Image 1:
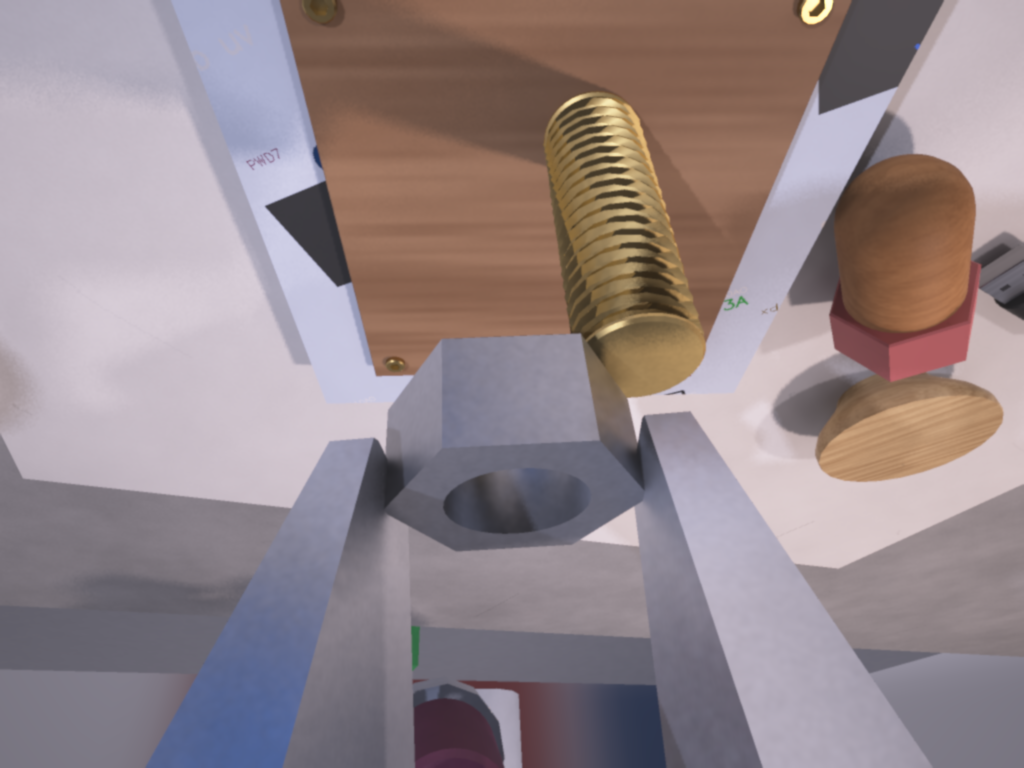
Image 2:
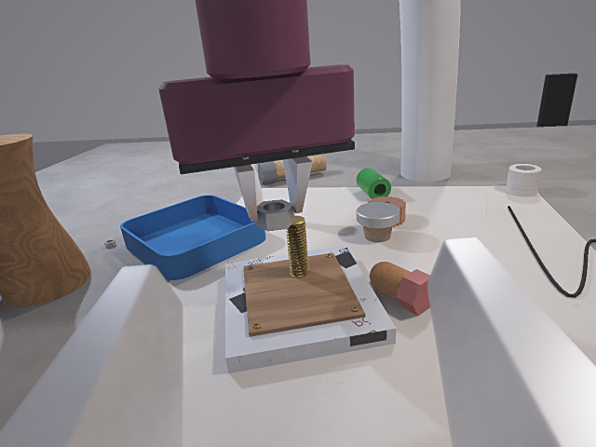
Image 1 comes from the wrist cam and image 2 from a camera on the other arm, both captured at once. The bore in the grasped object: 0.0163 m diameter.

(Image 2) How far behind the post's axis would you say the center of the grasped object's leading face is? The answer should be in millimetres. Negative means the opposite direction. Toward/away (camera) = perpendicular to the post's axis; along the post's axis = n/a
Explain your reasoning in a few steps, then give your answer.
Image 2: leading end at (275, 223), post at (295, 219)
Image 1: leading end at (509, 402), post at (640, 362)
Let g be the gap along the axis, d the offset away from image 2's camera, and s the offset to the right in image 2
s ≈ -15.0 mm
In image 2 it looks -1.6 mm out along the axis: 0.92 g + 0.4 d + 0.01 s = -1.6
In image 1 it looks 1.4 mm out along the axis: 0.8 g - 0.55 d + 0.24 s = 1.4
Solving: g = 1.5 mm, d = -7.0 mm
So: -7.0
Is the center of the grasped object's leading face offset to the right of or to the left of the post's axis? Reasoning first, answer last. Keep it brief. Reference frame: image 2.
Leading end at (275, 223), post at (295, 219)
Gap along the axis ≈ 1.5 mm
Pushed straight on, it lands at (275, 225)
Its miss has a component of 19.8 px to the left
Scale that way ≈ 1.32 px/mm
Offset = 19.8 / 1.32 = 15.0 mm
So: Left
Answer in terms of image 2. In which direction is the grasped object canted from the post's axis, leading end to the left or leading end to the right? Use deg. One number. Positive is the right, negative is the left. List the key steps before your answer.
Leading end at (275, 223)
10 mm back along its center line: (274, 211)
If it were straight, that would be at (274, 211)
The difference has a component of 0.3 px to the right
At about 1.36 px/mm, that's 0.3 / 1.36 = 0.2 mm
Its back end leans asin(0.2 / 10) = 1° that way, so its leading end points to the left
So: -1
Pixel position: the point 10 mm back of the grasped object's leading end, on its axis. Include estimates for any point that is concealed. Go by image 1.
(515, 474)
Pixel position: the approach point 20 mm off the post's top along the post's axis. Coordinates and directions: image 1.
(675, 520)
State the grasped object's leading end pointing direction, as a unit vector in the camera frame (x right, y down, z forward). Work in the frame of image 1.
[-0.07, -0.80, 0.59]
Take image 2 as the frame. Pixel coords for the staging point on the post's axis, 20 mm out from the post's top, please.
(292, 195)
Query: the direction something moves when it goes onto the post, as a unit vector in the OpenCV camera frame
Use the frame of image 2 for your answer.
[0.07, 0.91, 0.42]
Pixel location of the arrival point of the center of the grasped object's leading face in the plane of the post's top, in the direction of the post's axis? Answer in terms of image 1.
(508, 392)
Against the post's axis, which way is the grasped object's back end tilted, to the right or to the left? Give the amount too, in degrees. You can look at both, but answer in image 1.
1 deg right
